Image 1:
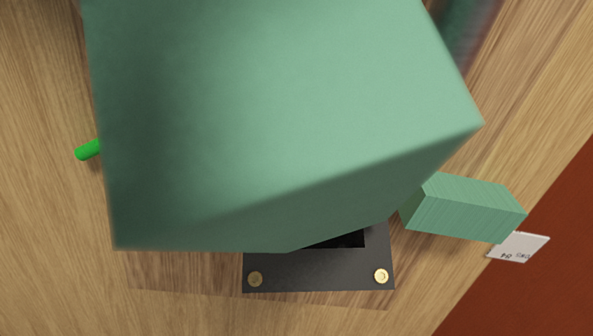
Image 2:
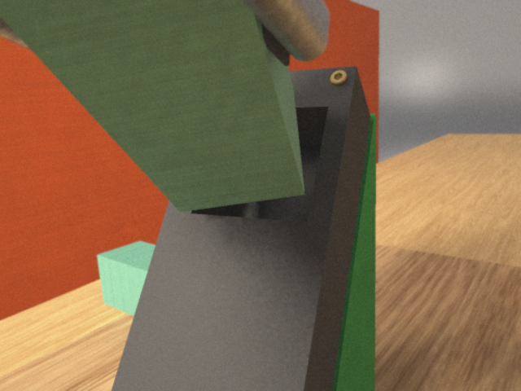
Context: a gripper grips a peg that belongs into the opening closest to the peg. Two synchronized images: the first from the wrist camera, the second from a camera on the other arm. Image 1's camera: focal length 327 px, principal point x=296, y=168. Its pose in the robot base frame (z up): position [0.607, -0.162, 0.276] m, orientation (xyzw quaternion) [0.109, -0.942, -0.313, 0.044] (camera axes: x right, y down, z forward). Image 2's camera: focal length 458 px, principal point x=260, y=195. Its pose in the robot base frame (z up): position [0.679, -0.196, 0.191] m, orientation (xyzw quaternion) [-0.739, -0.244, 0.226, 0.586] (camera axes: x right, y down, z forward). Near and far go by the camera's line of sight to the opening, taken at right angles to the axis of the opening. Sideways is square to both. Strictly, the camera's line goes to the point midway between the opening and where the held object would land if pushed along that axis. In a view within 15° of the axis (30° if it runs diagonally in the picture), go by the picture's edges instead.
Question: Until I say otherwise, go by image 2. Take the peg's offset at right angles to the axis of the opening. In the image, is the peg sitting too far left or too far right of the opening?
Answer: Left

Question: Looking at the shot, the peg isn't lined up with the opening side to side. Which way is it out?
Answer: Left

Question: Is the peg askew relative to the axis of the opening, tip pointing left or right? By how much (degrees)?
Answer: left, 7.4 degrees

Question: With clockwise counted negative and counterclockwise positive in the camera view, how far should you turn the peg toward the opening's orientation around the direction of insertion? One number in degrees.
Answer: -15.8°

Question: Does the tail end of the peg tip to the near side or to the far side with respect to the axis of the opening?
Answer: near side

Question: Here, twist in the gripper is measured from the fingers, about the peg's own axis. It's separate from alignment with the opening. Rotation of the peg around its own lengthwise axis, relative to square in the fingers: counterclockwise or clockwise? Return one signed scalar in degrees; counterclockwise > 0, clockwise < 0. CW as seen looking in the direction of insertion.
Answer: 15.9
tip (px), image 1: x=319, y=188
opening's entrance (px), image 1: x=311, y=197
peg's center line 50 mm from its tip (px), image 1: x=301, y=152
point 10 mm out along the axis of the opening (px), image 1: x=312, y=192
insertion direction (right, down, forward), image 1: [0.00, 0.28, 0.96]
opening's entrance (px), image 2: x=259, y=160
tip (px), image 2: x=238, y=148
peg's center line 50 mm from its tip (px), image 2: x=187, y=42
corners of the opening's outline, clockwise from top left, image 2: x=220, y=110, x=328, y=106, x=307, y=221, x=190, y=213
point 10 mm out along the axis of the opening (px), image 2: x=248, y=146
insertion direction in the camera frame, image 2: [0.36, 0.41, 0.84]
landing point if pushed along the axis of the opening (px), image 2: x=251, y=164
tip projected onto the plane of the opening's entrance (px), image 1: x=317, y=194

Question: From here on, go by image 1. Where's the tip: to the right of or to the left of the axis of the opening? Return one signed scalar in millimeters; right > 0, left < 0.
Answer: 2.8

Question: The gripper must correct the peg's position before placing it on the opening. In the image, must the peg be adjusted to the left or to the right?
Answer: To the left
